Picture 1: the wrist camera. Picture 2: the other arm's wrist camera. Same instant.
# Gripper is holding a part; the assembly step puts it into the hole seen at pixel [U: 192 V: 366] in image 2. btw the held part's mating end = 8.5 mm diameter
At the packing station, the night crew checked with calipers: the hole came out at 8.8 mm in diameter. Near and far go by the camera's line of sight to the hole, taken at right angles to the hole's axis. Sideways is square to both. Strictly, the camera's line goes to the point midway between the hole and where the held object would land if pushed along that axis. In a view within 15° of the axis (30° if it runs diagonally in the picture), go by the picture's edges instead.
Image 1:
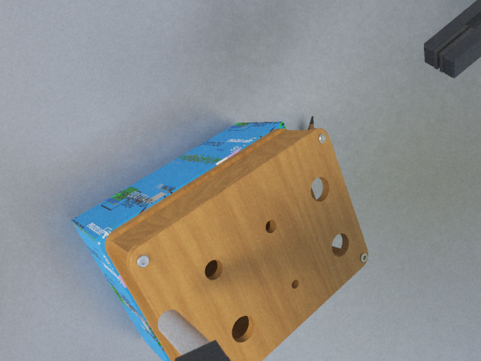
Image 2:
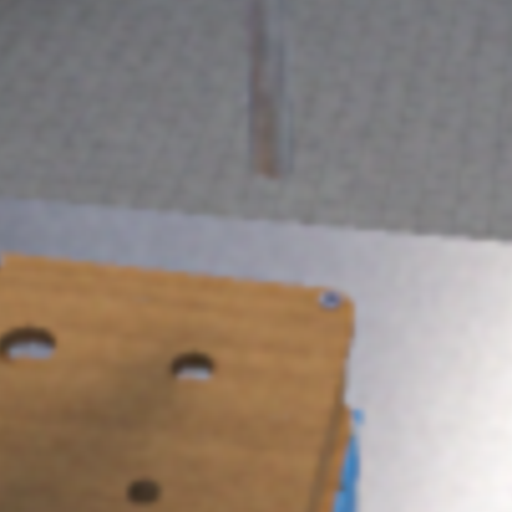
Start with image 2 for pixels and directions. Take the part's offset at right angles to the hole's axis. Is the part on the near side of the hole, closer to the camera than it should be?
No
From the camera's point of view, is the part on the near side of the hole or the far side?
The far side.
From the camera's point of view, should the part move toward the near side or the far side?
Toward the near side.
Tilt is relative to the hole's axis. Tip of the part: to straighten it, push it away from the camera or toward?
Away
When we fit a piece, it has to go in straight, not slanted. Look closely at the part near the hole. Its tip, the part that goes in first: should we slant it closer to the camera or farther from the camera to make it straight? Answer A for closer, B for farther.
B
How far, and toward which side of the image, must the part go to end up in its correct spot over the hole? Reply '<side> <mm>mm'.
left 17mm
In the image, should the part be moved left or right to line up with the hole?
Left
